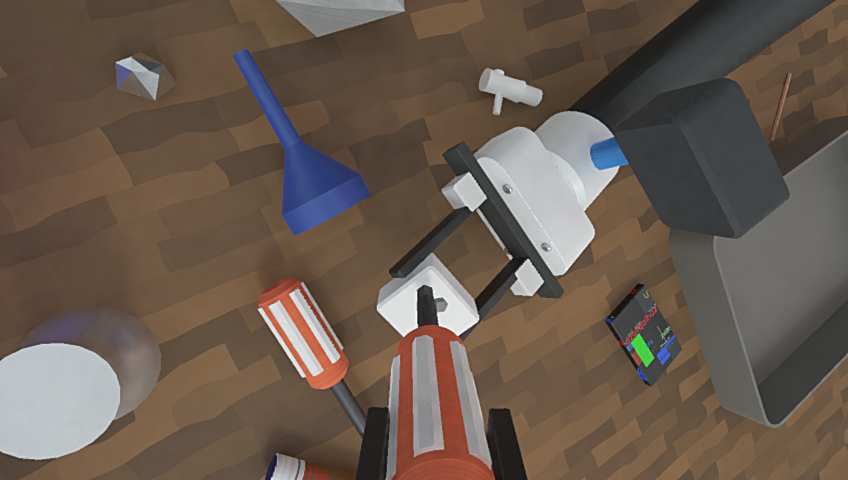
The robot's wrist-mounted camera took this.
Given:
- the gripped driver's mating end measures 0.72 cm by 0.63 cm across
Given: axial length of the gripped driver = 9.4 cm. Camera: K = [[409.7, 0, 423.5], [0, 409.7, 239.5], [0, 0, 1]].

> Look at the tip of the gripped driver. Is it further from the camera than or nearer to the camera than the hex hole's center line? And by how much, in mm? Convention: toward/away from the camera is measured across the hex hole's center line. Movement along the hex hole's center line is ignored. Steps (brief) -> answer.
Tip at [425, 292], hex hole at [439, 305]
Gap along the axis ≈ 3.5 mm
Pushed straight in, it lands at [425, 288]
Its miss has a component of 17.8 px nearer to the camera
Scale that way ≈ 2.2 px/mm
Offset = 17.8 / 2.2 = 8.1 mm
So: 8.1 mm nearer

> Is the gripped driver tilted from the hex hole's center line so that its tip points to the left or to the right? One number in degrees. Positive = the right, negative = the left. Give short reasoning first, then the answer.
Tip at [425, 292]
50 mm back along its center line: [431, 368]
If it were straight, that would be at [428, 373]
The difference has a component of 4.0 px to the right
At about 3.57 px/mm, that's 4.0 / 3.57 = 1.1 mm
Its tail end leans asin(1.1 / 50) = 1° that way, so its tip points to the left
So: -1

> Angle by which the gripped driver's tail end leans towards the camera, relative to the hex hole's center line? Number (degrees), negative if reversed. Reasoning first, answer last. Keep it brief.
If it were straight, the gripped driver would be seen about 27° from end-on
It's seen about 25° from end-on
Its tail end leans 27 - 25 = 2° nearer to the camera, so its tip points further from the camera
So: 2

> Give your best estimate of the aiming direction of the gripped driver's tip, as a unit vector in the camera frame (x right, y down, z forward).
[-0.03, -0.30, 0.95]
